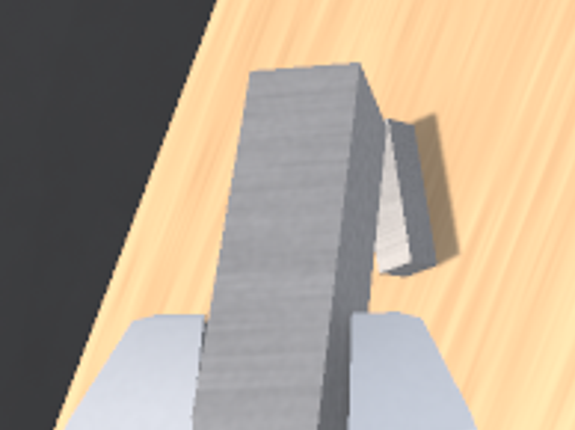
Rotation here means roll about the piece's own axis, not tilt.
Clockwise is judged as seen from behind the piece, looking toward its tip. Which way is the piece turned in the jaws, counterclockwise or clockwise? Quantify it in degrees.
counterclockwise, 12.7°

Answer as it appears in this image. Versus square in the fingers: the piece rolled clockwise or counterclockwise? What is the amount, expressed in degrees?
counterclockwise, 12.7°

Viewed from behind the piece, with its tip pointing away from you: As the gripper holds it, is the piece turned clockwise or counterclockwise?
counterclockwise

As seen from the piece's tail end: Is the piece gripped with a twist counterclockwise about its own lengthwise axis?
yes

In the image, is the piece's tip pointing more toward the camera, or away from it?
away
